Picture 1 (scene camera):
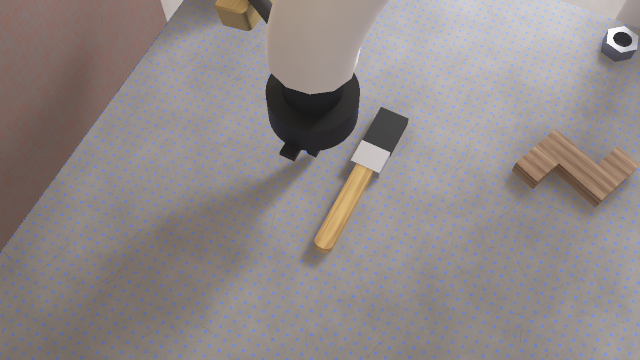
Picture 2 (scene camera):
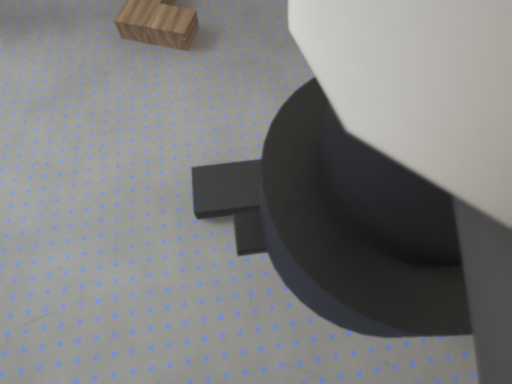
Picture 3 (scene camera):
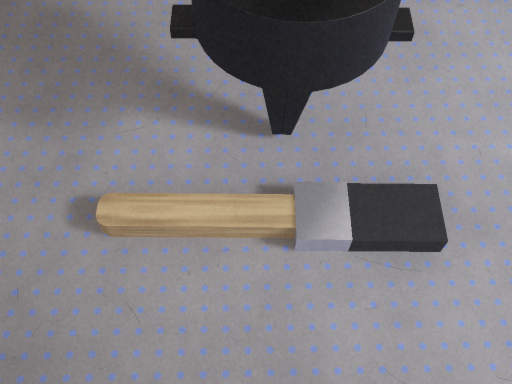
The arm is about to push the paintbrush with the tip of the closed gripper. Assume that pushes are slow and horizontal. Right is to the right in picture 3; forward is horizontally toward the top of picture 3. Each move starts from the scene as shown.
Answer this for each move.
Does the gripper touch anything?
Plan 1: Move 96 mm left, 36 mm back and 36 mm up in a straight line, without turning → No
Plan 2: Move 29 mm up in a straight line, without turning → No
